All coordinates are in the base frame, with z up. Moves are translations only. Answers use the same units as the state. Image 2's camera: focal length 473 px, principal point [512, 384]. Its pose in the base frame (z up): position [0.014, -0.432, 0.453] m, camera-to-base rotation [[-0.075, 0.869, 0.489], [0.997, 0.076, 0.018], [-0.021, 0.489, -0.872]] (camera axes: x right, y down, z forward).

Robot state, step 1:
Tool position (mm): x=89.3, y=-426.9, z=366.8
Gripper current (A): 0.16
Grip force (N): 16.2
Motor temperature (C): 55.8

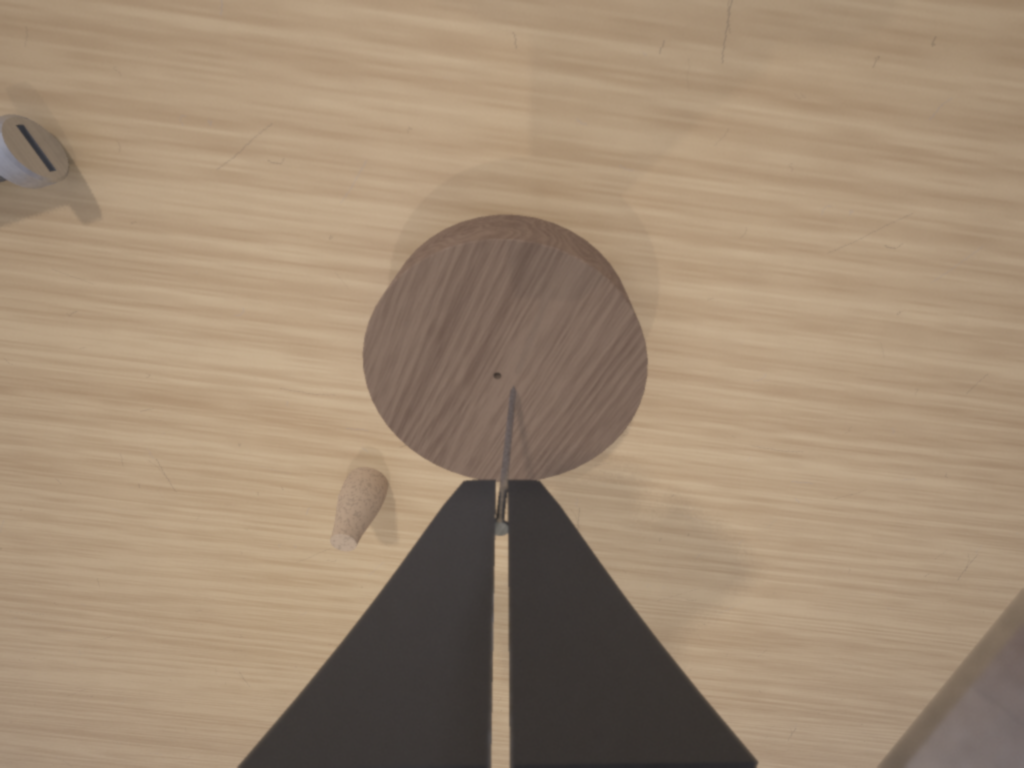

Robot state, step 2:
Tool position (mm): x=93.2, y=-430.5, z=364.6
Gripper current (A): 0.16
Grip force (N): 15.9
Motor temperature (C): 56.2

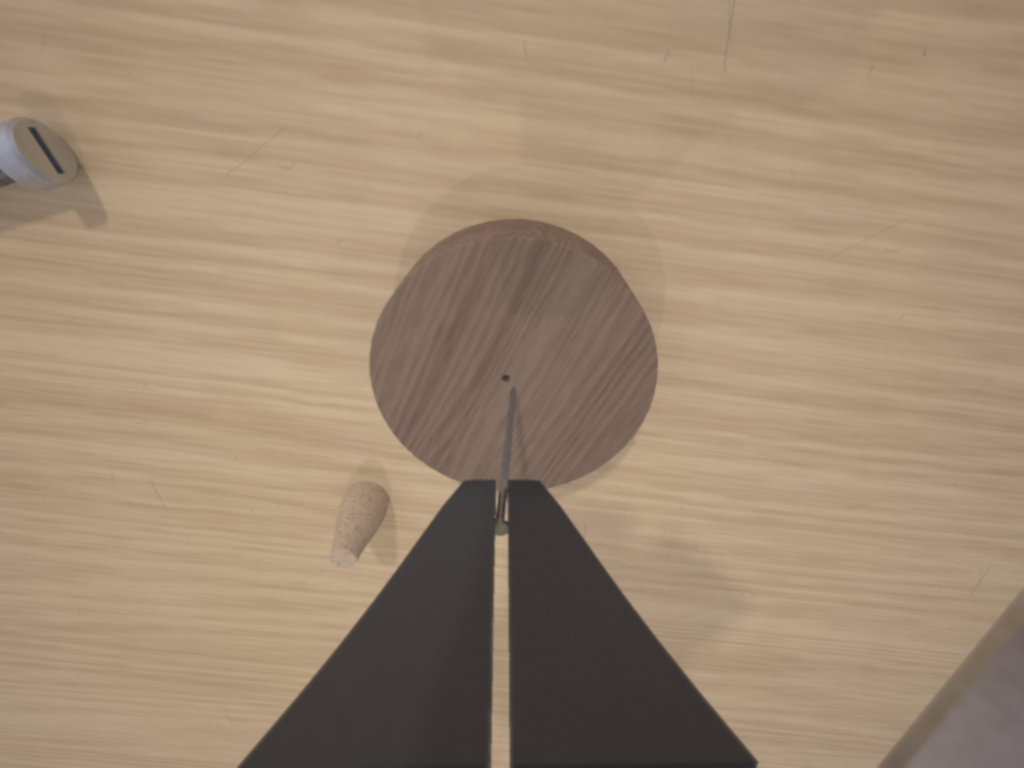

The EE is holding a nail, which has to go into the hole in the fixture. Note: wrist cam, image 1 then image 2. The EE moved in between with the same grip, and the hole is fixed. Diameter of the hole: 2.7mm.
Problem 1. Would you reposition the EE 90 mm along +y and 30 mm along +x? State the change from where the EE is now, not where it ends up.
x=30.0, y=90.0, z=0.0

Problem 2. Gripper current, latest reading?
0.16 A
